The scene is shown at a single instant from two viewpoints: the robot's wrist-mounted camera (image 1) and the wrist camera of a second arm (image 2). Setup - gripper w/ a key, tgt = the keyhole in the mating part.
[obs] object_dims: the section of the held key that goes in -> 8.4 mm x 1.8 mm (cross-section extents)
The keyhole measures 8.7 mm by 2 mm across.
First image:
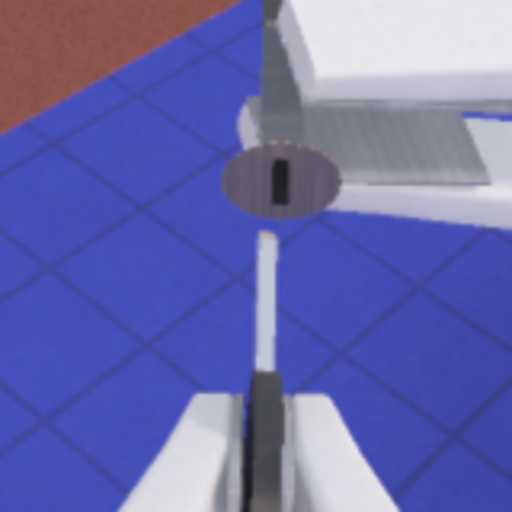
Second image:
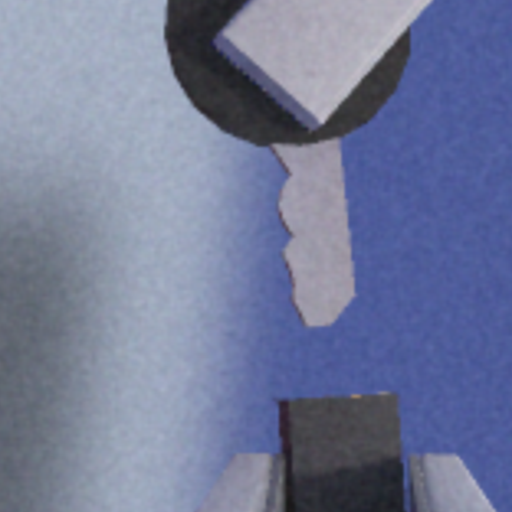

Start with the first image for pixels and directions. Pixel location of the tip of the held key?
(266, 238)

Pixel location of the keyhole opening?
(281, 182)

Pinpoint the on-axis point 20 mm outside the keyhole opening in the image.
(280, 323)

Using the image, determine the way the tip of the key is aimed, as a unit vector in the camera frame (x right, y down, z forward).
[0.05, -0.75, 0.66]

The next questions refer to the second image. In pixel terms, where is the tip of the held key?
(317, 326)

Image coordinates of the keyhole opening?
(337, 397)

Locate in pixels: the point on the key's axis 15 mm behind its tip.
(304, 188)

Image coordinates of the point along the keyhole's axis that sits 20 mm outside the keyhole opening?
(325, 207)

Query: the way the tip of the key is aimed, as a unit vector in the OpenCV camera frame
[0.10, 0.97, -0.21]

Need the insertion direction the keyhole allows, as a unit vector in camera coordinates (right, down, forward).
[0.06, 0.98, -0.21]

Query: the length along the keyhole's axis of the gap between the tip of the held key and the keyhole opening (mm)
7.5

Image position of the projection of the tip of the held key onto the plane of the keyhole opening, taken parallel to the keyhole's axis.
(322, 397)

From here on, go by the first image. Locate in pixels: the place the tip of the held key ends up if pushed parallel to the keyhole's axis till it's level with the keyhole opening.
(266, 188)

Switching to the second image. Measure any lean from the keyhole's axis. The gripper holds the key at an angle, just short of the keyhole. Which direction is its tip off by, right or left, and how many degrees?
Right, 2 degrees

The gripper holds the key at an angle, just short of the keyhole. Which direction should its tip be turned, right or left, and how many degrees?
Left, 2 degrees

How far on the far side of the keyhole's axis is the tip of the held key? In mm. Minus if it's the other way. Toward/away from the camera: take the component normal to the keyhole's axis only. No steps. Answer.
+1.3

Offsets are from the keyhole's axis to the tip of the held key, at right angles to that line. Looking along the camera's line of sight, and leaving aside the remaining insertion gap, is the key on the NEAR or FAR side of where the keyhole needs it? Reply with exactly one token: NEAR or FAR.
FAR

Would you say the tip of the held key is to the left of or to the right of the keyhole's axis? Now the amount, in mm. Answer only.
1.6 mm left

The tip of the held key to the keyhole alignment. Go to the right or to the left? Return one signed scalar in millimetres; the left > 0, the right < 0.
-1.6

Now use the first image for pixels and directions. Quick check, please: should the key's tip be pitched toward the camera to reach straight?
No
